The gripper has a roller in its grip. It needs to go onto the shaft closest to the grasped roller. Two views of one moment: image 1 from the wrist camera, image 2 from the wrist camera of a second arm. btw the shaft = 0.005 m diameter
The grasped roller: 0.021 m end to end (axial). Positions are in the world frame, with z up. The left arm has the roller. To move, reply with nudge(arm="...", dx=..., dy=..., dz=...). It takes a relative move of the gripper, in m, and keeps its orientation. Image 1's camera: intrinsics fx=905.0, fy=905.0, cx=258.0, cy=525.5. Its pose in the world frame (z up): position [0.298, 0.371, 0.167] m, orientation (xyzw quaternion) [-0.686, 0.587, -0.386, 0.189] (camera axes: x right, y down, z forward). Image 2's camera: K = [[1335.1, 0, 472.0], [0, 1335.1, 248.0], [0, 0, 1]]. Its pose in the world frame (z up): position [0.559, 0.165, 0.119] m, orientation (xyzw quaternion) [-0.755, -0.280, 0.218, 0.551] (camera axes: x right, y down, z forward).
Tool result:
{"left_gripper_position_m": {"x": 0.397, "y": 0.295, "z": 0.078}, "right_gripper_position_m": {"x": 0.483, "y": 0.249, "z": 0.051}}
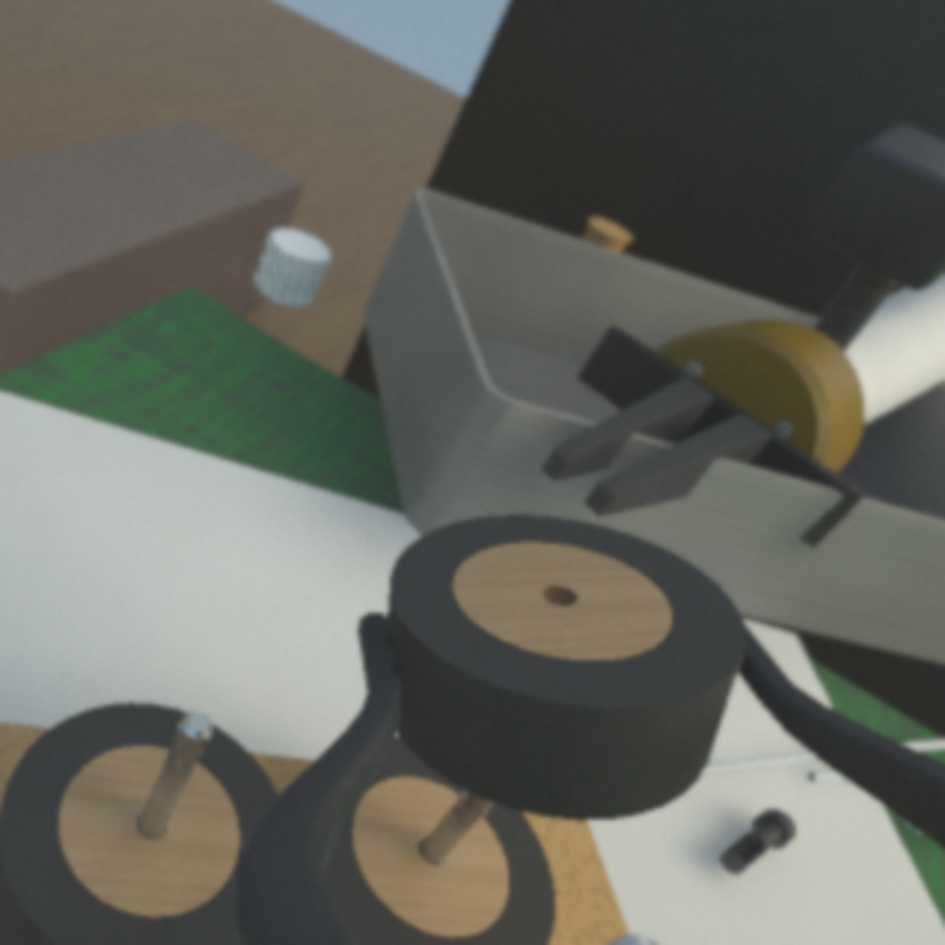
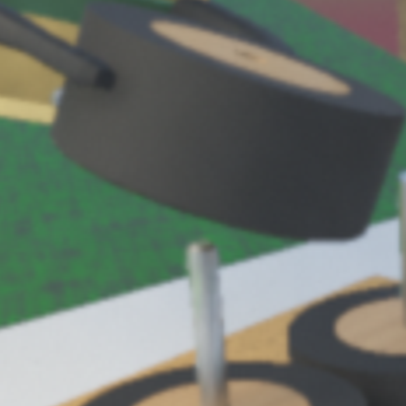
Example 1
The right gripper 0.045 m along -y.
nudge(arm="right", dx=0.000, dy=-0.045, dz=0.000)
